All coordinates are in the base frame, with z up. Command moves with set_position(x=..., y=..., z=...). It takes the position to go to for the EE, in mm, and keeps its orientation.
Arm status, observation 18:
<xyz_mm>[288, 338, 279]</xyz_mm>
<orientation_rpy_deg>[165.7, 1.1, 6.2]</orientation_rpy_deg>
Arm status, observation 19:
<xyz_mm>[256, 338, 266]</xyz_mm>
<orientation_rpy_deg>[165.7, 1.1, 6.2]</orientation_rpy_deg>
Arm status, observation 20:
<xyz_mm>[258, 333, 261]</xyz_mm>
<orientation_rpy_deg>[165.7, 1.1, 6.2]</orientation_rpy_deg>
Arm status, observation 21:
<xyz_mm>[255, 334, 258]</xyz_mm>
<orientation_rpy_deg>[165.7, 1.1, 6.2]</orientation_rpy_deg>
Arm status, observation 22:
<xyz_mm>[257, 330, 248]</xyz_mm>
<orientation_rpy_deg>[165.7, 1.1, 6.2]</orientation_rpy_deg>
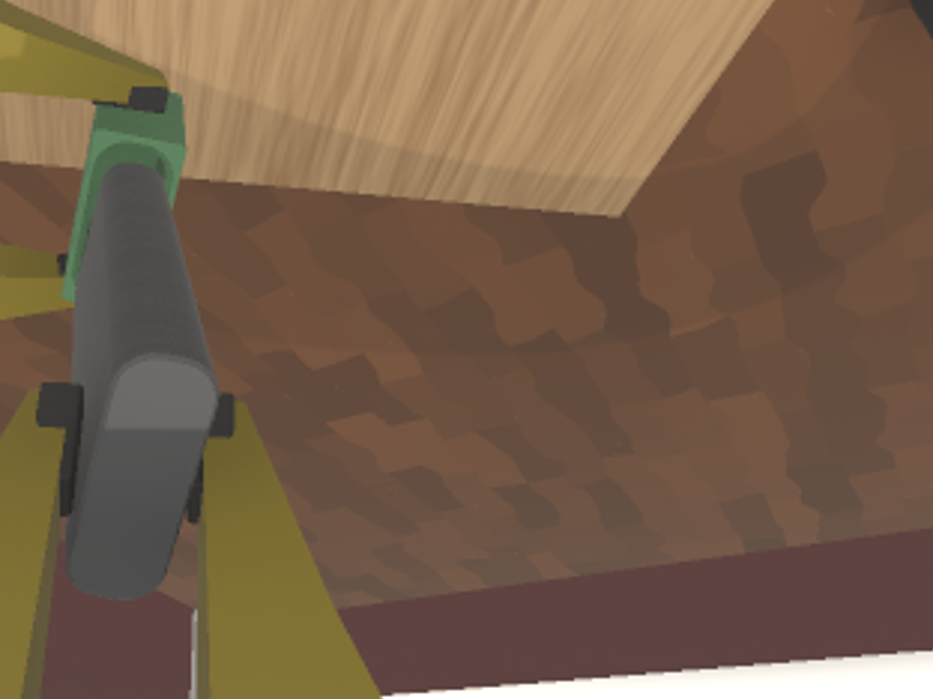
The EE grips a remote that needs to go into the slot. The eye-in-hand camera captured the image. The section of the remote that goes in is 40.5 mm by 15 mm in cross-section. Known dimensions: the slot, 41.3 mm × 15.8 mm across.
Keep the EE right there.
set_position(x=257, y=330, z=248)
